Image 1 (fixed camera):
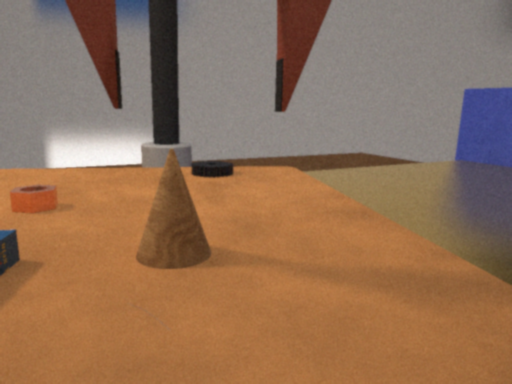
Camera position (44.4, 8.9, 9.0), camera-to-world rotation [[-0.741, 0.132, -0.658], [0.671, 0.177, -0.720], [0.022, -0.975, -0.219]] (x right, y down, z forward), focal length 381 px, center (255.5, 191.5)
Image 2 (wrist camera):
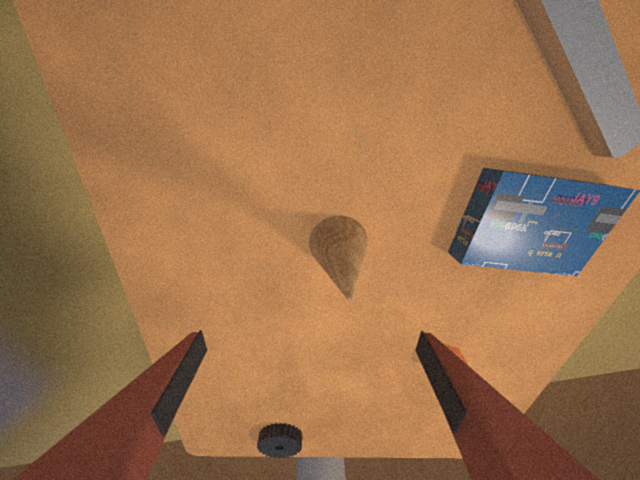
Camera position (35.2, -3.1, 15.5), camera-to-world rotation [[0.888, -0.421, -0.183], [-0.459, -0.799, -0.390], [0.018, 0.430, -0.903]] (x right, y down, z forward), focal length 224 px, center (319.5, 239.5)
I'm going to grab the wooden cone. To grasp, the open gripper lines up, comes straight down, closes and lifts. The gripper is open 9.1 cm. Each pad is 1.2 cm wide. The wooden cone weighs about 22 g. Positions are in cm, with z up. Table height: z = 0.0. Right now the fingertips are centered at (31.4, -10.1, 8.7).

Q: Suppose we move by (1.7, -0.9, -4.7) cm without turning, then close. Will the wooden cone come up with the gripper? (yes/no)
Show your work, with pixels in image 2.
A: Open fingertips: (271, 276) and (417, 277)
Their height above the table: 4.0 cm
Way in: clear.
The fingers overlap it by 2.5 cm from their tips.
Width at the pads: 1.7 cm
Once gripped, the pads press on it about 20° from head-on.
Weight: about 22 g
Center of mass: (340, 254), 0.3 cm horizontally from the middle of where it's gripped
The pads can hold that.
Answer: yes
